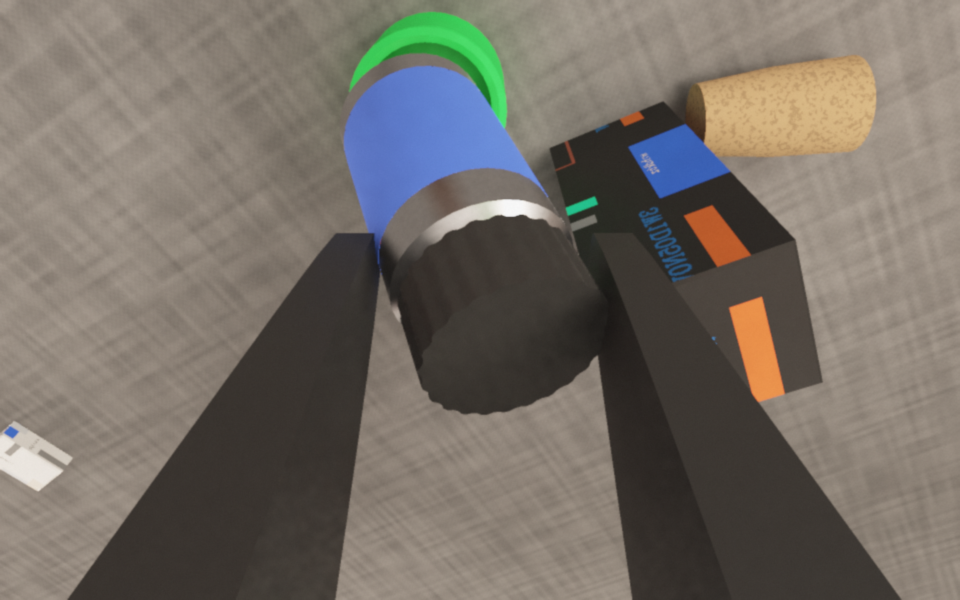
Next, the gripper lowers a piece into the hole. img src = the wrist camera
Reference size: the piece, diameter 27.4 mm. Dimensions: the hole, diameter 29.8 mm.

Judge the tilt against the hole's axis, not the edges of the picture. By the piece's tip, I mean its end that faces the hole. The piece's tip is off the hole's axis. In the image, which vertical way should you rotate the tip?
Down
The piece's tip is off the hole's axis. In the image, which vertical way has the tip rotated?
Up
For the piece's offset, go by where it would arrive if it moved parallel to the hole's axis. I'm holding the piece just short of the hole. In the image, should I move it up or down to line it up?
down
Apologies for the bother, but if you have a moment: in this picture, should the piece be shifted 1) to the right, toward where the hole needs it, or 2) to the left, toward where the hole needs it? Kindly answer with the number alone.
1
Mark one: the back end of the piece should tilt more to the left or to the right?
left
